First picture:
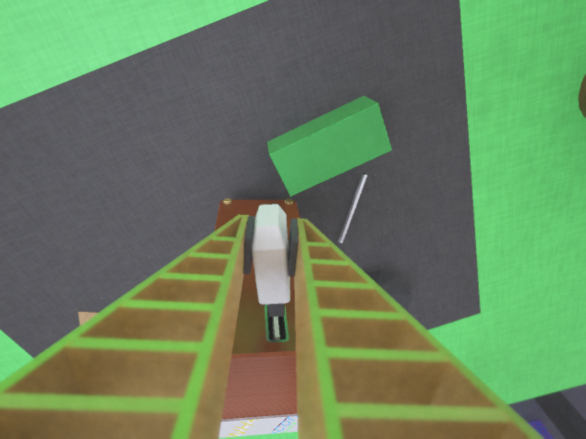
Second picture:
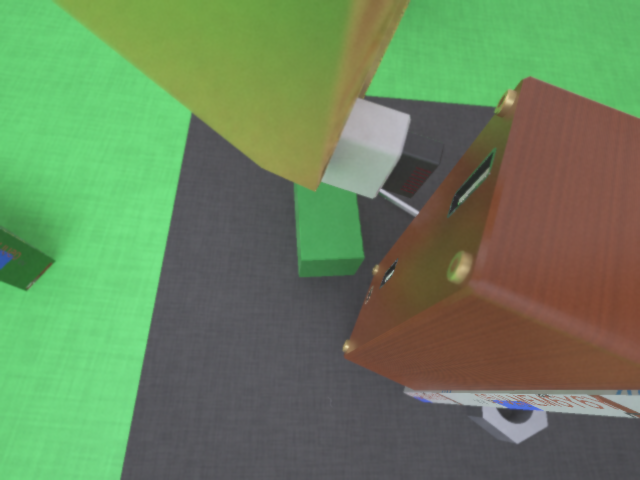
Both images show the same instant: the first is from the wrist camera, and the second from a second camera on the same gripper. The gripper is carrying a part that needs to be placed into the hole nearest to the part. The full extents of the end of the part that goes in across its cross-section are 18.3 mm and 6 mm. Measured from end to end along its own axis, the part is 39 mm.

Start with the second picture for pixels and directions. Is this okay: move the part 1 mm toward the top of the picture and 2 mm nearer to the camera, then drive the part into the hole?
No. Tilt the part's back end 4 deg toward the top of the picture and 6 deg further from the camera, pivoting on its tip. Turn it 5 deg anticlockwise, as seen from its back end. Then make that move, and push it straight in.
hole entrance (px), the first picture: [276, 321]
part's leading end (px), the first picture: [277, 299]
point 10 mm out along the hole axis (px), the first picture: [277, 302]
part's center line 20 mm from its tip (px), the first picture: [272, 259]
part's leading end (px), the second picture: [426, 173]
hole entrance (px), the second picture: [469, 185]
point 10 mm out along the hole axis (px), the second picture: [429, 169]
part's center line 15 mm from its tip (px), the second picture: [367, 153]
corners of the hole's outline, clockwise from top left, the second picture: [494, 150], [487, 174], [448, 215], [455, 194]
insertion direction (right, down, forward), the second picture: [0.91, 0.40, -0.07]
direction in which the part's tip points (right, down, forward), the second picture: [0.95, 0.31, 0.01]
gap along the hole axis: 10 mm
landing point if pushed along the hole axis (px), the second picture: [465, 189]
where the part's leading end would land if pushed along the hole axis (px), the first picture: [276, 318]

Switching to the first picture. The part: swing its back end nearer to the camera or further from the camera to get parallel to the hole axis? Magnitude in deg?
3 deg further

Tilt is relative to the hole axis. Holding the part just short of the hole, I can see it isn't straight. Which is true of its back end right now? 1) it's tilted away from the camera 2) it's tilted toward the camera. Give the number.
2
